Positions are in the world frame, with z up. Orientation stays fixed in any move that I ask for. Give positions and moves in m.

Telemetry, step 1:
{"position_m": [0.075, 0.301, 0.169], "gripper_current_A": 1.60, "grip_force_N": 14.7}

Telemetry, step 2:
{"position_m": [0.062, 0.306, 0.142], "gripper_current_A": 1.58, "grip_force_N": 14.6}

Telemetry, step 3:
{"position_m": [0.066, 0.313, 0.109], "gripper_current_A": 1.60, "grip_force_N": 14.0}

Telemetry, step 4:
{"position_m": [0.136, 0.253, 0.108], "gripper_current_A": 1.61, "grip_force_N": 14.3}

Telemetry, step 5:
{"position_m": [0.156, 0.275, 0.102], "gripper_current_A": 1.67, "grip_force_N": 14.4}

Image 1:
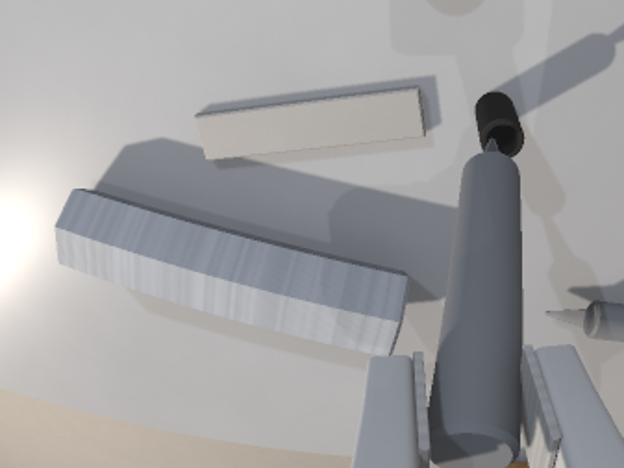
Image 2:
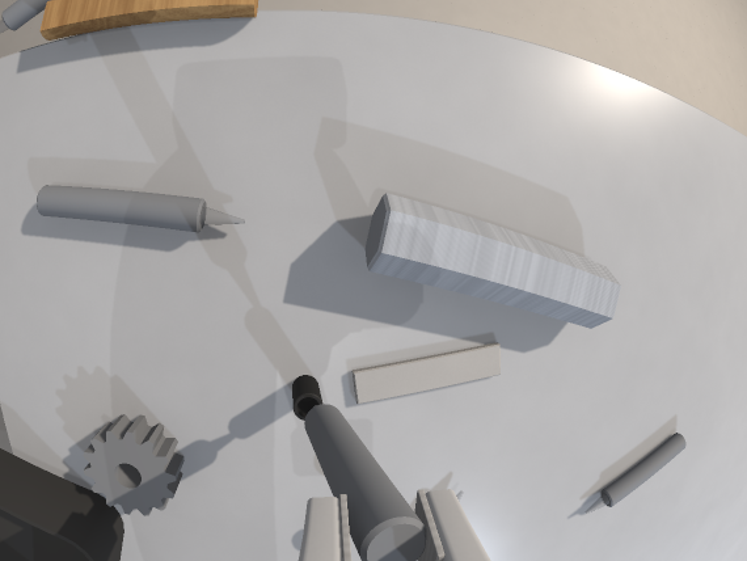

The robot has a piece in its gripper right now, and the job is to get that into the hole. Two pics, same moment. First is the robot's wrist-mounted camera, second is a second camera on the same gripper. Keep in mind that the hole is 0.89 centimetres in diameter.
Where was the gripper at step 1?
[0.075, 0.301, 0.169]
